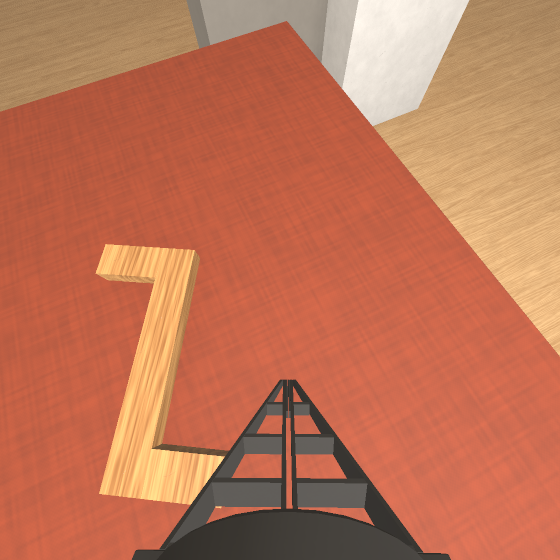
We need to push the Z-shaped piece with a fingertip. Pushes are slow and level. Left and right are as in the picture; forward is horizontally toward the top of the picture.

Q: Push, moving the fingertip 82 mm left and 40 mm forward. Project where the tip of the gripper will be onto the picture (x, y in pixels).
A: (152, 312)

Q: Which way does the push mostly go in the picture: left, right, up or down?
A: left

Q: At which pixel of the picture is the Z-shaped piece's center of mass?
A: (158, 355)

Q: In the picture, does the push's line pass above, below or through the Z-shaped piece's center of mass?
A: Above it

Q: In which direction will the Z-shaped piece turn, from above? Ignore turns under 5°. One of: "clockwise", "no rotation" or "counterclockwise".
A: counterclockwise

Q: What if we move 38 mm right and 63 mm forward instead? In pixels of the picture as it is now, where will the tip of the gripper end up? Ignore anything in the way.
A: (347, 274)

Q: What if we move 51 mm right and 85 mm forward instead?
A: (364, 244)
